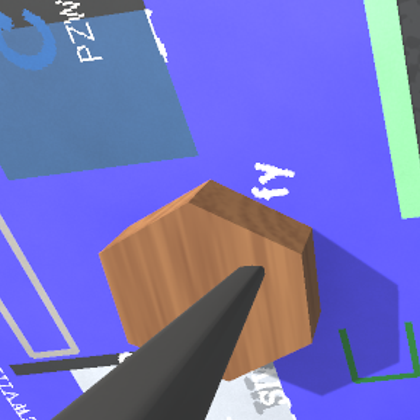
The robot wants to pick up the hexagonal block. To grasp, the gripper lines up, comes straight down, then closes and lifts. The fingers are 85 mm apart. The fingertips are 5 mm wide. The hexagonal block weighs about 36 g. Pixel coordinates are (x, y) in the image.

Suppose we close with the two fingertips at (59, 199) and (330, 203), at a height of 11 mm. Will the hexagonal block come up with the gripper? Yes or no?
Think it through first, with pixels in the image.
Way in: clear.
The fingers overlap it by 6 mm from their tips.
They meet a corner or a slope.
That's too steep for friction to hold.
Answer: No
